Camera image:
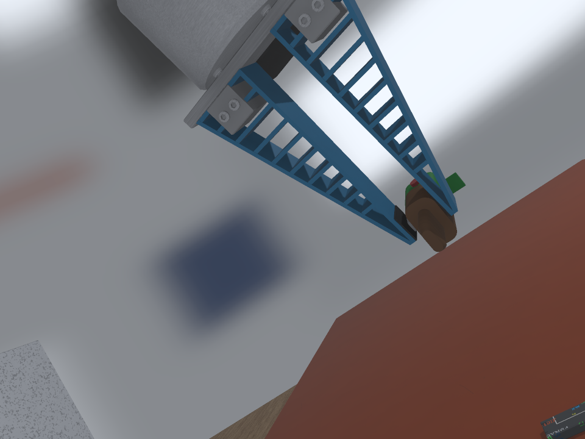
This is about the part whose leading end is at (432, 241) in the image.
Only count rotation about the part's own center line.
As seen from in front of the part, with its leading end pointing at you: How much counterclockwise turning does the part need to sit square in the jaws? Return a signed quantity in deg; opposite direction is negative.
4
